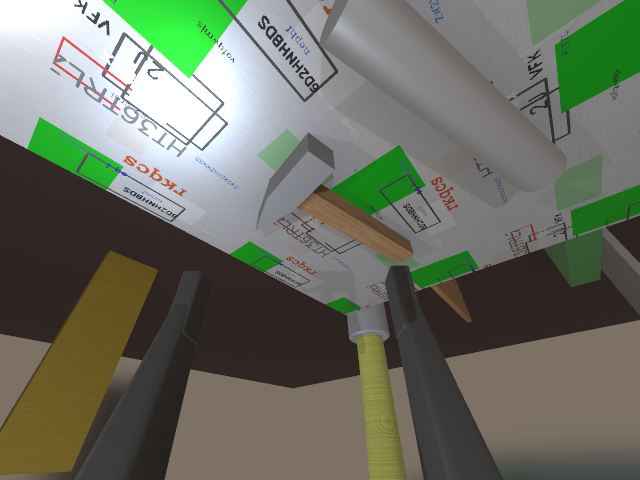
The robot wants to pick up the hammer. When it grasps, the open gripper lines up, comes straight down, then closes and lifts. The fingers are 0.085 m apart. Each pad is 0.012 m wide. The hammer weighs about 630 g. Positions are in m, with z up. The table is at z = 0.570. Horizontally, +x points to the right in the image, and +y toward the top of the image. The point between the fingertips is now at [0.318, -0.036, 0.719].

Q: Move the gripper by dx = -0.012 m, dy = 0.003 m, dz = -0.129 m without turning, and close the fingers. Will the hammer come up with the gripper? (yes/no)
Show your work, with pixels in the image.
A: Open fingertips: [231, 132] and [341, 130]
Their height above the table: 0.020 m
Way in: clear.
Between the pads: nothing. They close 0.006 m to the side of it.
Answer: no

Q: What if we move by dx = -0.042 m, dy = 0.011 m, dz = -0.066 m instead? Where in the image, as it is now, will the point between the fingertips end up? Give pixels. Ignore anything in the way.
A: [229, 172]

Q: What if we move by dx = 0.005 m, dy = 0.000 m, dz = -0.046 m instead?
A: [309, 208]

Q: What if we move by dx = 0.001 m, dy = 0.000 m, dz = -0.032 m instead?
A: [300, 226]

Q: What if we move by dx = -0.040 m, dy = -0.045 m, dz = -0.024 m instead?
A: [243, 282]
